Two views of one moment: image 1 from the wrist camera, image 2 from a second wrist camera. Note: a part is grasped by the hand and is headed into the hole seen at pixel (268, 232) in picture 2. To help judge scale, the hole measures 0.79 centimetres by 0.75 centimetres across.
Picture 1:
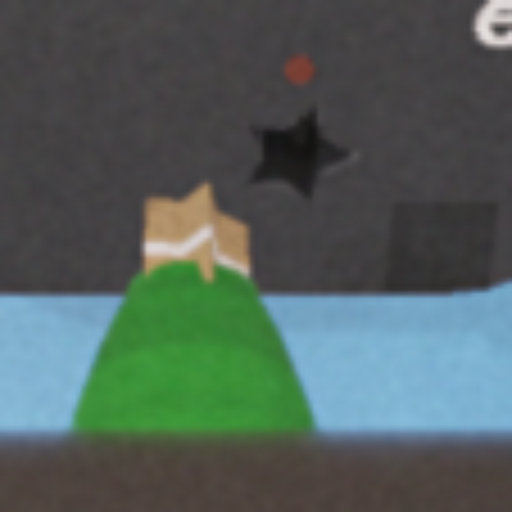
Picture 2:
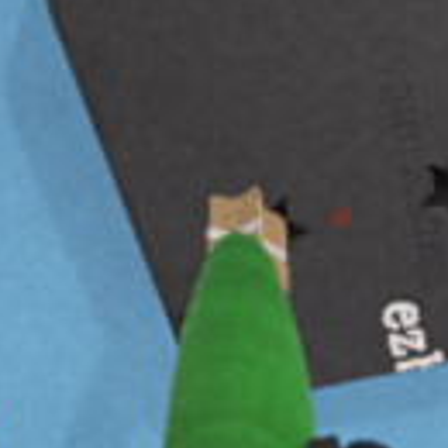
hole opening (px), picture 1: (295, 157)
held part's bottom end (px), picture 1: (191, 224)
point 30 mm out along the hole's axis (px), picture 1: (321, 413)
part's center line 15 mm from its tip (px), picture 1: (192, 353)
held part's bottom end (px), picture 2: (243, 216)
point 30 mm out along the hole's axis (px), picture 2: (274, 434)
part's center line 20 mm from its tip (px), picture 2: (243, 353)
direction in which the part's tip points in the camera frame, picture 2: [0.00, -0.62, 0.78]
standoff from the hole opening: 8.2 mm
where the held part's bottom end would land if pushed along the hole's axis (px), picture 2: (243, 170)
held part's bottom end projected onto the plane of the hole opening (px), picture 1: (191, 164)

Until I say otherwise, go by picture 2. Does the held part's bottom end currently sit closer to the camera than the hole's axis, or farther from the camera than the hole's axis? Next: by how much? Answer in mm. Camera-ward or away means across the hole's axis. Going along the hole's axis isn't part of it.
7.3 mm closer

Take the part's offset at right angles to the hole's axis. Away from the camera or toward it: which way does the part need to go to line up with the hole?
away

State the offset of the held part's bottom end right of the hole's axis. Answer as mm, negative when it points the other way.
-2.4

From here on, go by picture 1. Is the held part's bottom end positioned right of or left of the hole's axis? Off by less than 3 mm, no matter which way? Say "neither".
left

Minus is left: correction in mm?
7.7 mm
